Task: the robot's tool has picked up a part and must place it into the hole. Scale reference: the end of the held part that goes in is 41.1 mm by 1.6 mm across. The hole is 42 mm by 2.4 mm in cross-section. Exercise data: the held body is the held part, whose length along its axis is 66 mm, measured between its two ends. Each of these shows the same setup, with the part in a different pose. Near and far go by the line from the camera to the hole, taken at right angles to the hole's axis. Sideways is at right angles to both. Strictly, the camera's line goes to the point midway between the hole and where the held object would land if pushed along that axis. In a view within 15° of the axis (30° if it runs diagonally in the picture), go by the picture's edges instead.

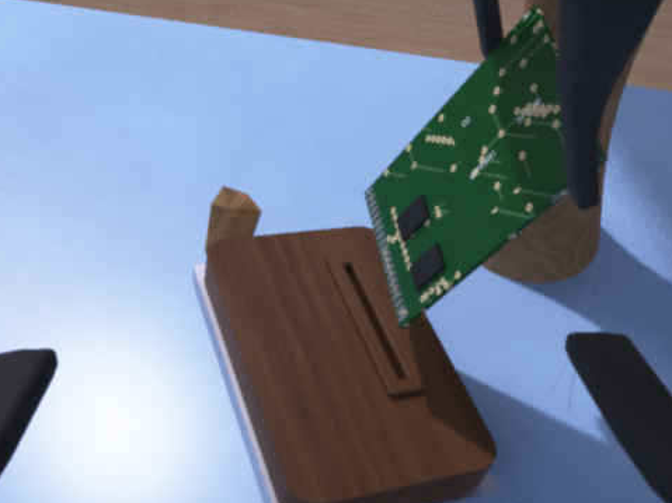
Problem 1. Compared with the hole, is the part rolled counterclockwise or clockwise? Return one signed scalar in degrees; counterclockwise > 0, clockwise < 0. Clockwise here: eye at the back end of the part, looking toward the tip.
-4
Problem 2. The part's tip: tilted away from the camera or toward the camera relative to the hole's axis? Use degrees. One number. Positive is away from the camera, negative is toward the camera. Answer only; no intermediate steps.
1
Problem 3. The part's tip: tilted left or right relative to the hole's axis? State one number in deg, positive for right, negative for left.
-21
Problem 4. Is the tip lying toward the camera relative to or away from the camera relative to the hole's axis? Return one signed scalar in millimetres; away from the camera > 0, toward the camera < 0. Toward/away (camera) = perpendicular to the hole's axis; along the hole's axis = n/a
0.8
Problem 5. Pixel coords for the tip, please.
[383, 258]
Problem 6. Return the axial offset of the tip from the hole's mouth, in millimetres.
20.5 mm

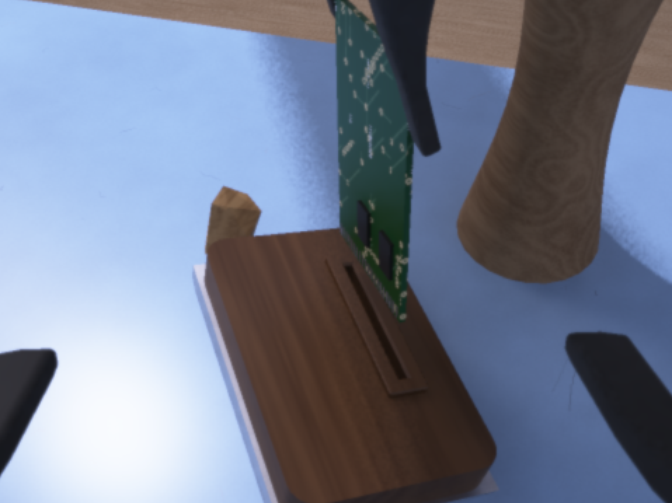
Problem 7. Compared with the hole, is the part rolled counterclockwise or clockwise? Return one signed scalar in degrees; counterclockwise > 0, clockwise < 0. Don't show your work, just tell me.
0
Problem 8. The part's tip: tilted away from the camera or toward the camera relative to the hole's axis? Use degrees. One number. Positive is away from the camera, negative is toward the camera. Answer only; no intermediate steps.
-3
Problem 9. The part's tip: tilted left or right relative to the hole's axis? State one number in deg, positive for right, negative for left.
13
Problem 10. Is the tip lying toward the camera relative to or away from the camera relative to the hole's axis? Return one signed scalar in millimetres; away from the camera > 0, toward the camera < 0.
1.6
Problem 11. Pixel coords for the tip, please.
[370, 274]
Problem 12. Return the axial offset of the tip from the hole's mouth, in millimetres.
13.1 mm

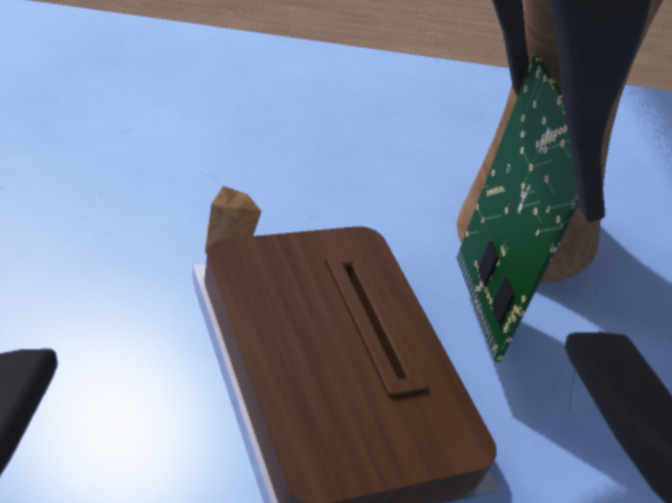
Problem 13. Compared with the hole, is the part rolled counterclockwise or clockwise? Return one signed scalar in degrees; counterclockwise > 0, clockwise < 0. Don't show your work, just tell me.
-11
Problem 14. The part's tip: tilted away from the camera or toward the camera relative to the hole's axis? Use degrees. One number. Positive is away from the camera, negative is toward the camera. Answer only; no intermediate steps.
-2
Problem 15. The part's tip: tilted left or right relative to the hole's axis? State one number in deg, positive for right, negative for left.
1
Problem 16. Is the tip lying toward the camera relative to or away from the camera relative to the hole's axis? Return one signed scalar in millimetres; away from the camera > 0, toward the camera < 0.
16.8
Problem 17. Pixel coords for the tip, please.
[476, 307]
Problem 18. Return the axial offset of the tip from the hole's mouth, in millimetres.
1.9 mm

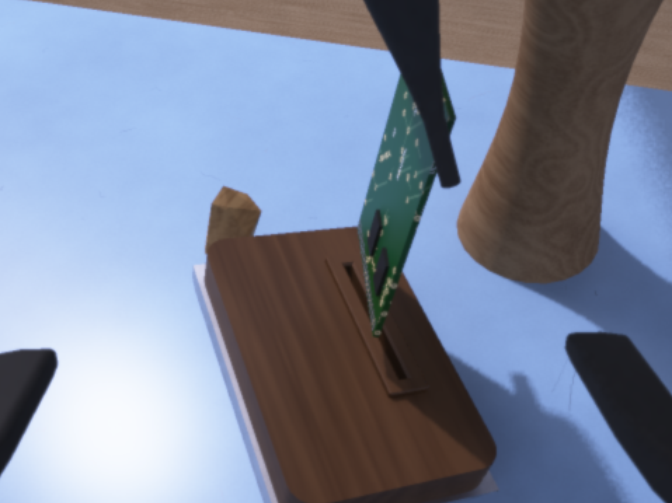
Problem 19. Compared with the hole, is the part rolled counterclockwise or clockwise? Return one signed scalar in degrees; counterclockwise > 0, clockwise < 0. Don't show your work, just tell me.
-15
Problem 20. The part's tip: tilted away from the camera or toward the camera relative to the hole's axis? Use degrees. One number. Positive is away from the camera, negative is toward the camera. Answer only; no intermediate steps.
0
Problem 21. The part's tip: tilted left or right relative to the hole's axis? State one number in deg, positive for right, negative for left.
0
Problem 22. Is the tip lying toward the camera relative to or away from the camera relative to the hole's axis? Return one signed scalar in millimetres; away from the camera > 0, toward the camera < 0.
4.1
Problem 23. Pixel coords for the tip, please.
[367, 279]
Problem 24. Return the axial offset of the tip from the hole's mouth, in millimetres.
8.7 mm
